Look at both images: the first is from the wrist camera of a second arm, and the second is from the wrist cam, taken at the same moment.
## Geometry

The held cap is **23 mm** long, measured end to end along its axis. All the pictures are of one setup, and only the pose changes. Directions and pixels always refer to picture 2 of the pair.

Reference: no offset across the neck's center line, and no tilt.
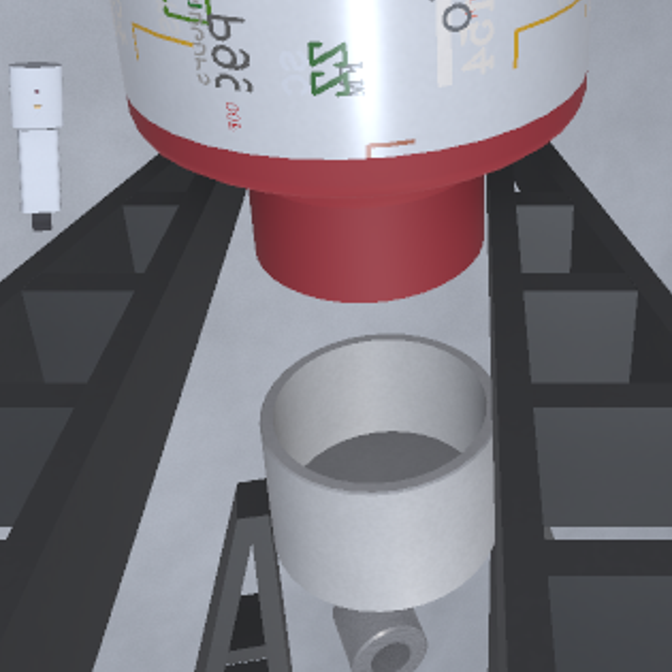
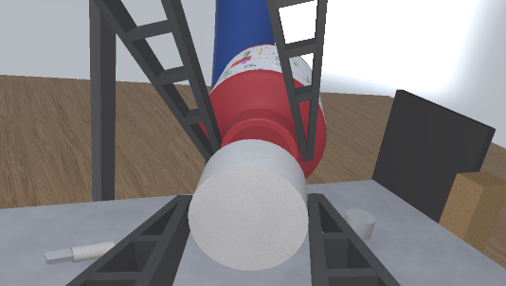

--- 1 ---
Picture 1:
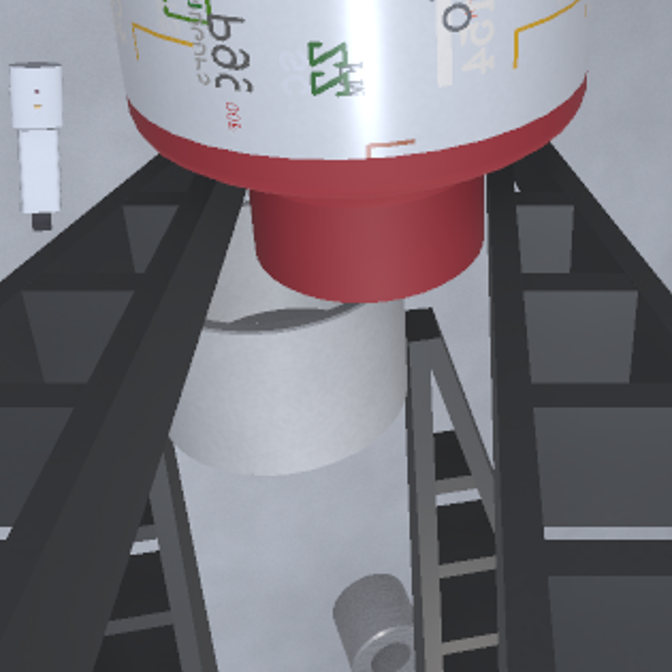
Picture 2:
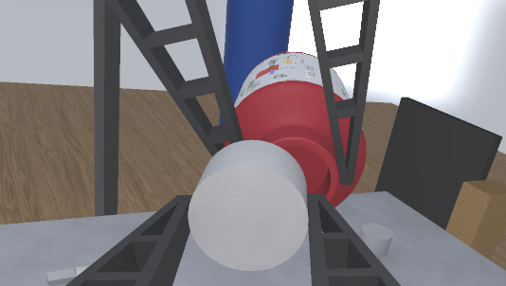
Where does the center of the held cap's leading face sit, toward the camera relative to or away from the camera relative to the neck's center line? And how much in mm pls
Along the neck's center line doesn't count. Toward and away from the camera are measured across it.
Away, 3.7 mm
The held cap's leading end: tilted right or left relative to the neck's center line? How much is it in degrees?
0°
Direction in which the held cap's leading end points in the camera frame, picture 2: [-0.02, -0.45, 0.89]
